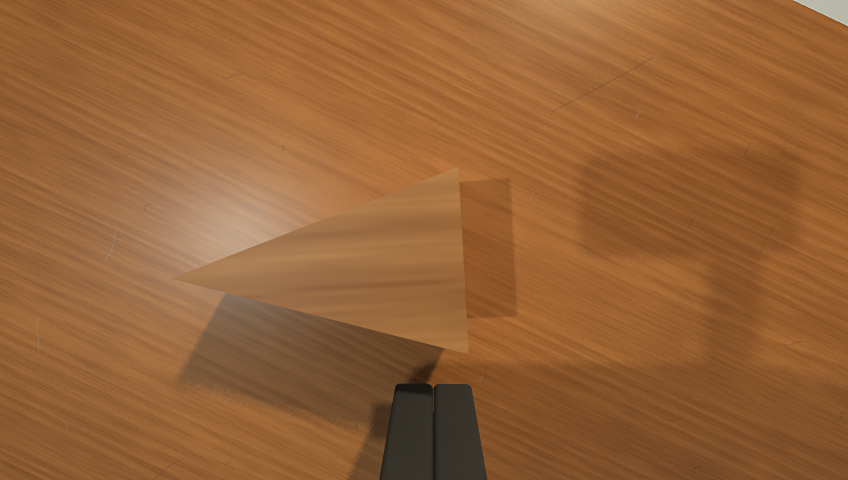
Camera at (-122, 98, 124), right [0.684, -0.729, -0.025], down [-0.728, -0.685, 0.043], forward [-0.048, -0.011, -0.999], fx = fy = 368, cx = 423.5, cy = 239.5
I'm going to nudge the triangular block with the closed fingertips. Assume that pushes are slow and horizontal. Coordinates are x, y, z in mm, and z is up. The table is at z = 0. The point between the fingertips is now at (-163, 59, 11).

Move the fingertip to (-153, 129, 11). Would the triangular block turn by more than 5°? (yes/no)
yes

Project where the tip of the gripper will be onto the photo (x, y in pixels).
(290, 230)

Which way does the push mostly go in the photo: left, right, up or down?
up

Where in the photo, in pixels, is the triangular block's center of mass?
(375, 260)
